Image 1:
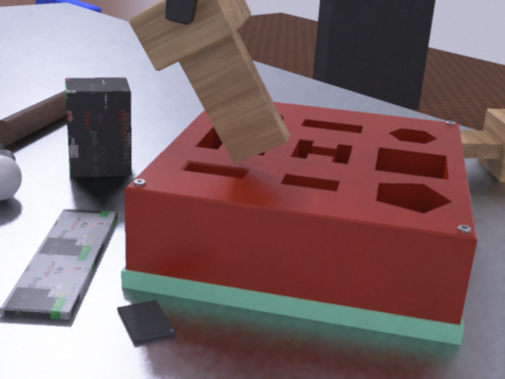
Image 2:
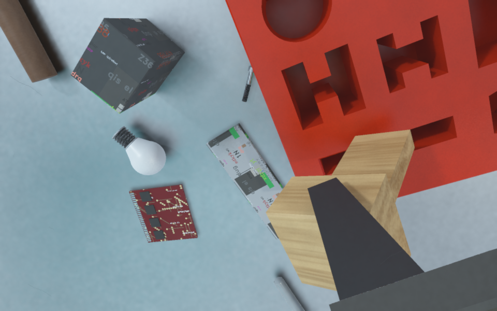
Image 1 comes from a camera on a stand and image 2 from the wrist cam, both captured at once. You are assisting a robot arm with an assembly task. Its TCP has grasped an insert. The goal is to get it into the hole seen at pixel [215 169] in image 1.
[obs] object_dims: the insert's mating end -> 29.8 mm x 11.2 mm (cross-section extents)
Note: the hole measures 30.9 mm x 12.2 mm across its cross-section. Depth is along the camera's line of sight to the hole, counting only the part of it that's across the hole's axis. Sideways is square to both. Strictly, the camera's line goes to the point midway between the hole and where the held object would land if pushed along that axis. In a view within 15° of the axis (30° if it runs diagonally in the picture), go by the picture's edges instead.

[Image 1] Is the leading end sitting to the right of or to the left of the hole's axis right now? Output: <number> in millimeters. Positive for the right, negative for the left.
23.1
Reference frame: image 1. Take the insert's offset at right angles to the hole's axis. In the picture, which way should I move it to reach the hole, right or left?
left
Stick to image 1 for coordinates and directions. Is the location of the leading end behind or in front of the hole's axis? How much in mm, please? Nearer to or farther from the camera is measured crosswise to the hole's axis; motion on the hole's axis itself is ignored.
4.8 mm behind
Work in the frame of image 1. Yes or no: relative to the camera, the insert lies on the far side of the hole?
Yes
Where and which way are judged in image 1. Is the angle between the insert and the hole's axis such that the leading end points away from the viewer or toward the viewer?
Toward
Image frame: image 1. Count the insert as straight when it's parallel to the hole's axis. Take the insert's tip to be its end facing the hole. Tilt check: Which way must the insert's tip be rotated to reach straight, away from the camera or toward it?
The tip must be rotated 3° away from the camera.
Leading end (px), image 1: (262, 149)
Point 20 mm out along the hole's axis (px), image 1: (216, 131)
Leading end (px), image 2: (383, 141)
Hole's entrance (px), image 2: (347, 160)
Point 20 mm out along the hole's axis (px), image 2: (353, 175)
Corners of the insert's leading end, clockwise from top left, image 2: (355, 136), (410, 129), (414, 147), (360, 151)
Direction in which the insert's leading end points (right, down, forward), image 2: [0.53, -0.55, 0.65]
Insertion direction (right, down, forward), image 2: [0.10, -0.39, 0.91]
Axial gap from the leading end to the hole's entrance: 10.3 mm
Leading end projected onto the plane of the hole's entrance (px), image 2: (378, 135)
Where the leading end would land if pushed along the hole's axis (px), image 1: (260, 168)
